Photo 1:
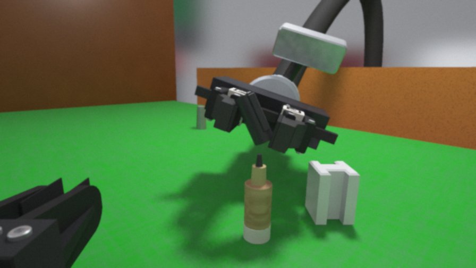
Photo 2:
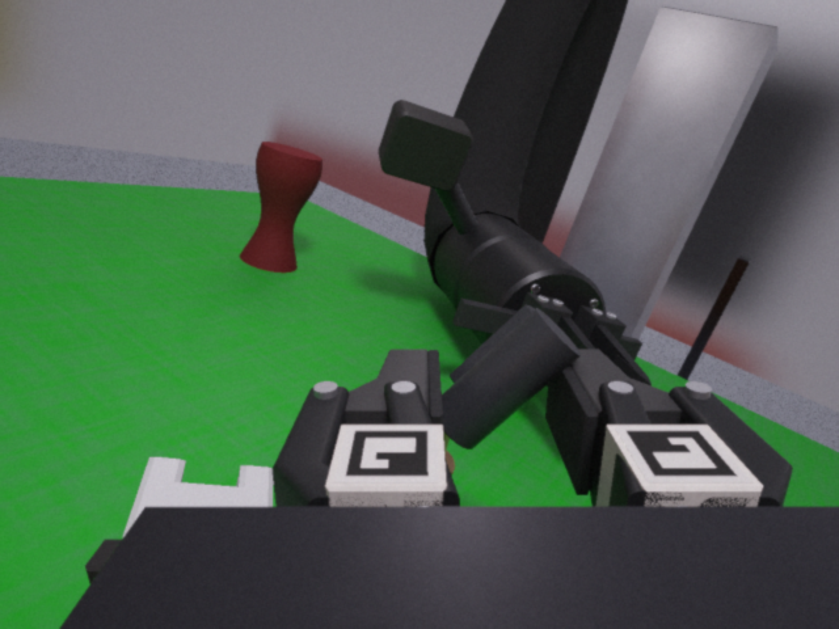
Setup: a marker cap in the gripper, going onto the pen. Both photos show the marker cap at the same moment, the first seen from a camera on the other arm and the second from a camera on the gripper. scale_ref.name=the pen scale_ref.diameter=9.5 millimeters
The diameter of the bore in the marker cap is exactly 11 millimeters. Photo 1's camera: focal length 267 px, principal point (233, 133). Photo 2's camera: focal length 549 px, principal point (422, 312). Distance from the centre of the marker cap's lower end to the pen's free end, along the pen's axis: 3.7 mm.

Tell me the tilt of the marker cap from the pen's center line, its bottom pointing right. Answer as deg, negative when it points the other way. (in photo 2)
-26
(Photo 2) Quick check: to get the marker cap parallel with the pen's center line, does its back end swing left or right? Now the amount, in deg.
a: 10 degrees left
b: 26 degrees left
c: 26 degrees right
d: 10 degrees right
b
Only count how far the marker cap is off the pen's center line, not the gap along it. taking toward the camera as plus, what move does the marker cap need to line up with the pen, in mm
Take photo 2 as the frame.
-18.6 mm
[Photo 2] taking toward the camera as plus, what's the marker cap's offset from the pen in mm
+18.6 mm
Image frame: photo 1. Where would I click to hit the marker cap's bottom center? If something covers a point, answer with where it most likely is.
(264, 140)
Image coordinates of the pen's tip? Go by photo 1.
(259, 154)
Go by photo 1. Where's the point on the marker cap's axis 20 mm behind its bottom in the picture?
(252, 113)
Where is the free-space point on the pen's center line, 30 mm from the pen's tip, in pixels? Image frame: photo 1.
(261, 105)
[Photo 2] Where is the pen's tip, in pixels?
(447, 399)
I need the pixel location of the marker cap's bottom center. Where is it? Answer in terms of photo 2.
(452, 425)
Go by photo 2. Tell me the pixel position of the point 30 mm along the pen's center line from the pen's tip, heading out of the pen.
(483, 300)
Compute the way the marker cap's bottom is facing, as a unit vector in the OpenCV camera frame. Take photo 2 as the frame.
[-0.69, 0.68, 0.26]
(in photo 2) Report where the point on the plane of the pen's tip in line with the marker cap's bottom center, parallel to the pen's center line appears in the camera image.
(447, 438)
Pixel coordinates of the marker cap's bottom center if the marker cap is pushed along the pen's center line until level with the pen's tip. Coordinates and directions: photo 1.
(264, 146)
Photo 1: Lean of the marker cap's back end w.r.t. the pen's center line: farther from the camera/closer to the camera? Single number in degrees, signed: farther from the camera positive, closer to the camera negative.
4
